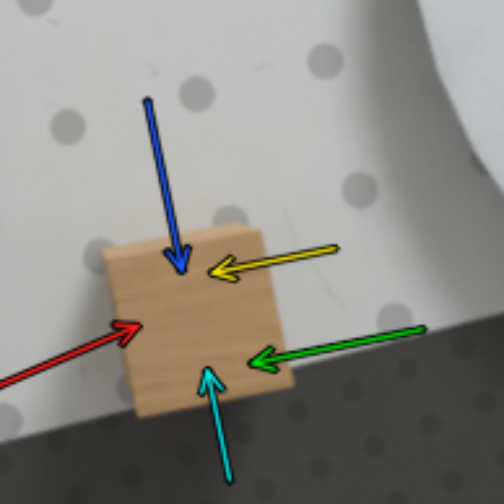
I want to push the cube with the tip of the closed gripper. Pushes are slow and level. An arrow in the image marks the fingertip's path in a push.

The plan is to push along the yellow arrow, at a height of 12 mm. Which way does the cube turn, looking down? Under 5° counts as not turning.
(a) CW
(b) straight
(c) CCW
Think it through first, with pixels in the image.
The push goes from (335, 248) to (212, 272).
In the image, it goes mostly left.
The center of mass is at (190, 313). Projected to the push's height, it's at (187, 310).
The push's line passes above the center of mass.
Pushing left, above the center of mass, turns it counterclockwise.
Answer: c
